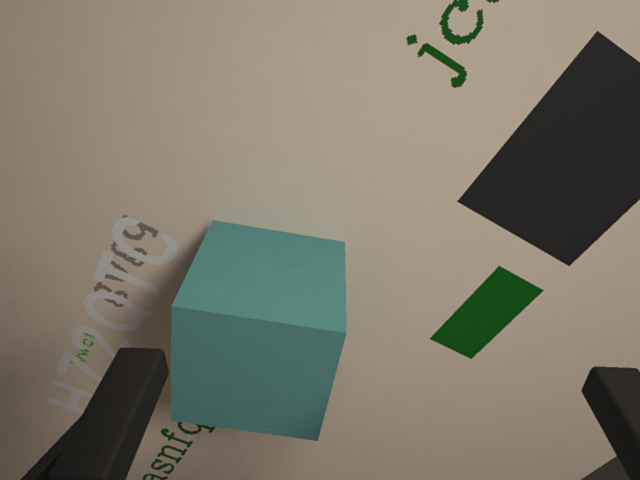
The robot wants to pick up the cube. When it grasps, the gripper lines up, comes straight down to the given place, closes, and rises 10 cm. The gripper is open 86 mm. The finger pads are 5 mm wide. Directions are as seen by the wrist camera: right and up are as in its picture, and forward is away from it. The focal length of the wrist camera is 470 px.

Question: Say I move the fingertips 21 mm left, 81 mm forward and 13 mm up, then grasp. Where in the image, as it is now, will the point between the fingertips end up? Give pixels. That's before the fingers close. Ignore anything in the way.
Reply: (295, 276)

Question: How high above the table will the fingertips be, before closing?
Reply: 19 mm

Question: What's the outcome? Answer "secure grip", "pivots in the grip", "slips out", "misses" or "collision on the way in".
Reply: secure grip
